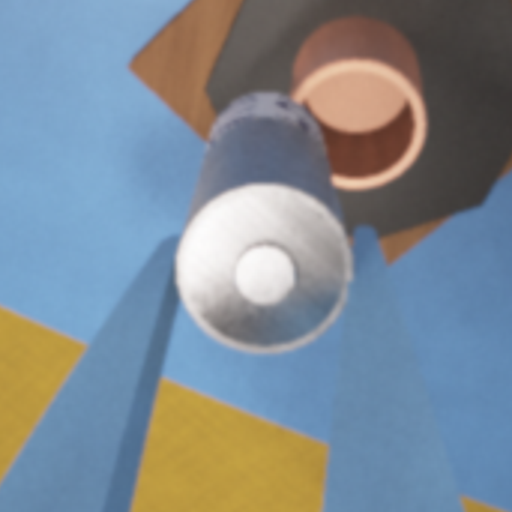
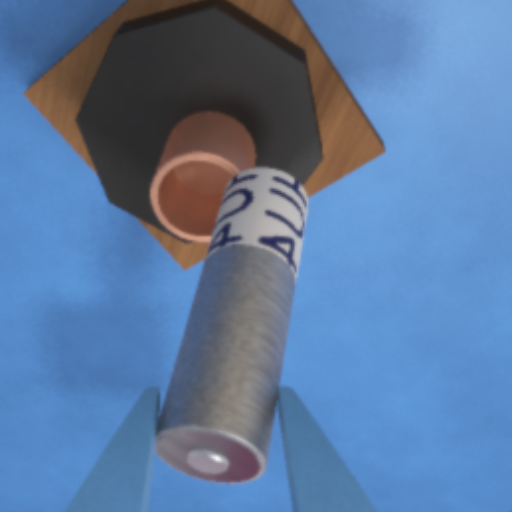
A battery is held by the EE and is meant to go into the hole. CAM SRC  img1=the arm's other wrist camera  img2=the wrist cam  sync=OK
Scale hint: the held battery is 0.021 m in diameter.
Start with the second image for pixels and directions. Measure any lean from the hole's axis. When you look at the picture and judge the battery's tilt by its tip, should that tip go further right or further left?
The tip should go further left.

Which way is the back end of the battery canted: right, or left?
It's canted left.

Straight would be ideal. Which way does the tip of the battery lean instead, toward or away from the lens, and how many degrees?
Toward the lens, 13°

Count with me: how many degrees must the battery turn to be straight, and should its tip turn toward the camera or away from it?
13 degrees, away from the camera.

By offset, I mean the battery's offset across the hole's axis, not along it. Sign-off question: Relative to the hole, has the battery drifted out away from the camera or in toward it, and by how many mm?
In toward the camera, 4 mm

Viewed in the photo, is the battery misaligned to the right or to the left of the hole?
Right
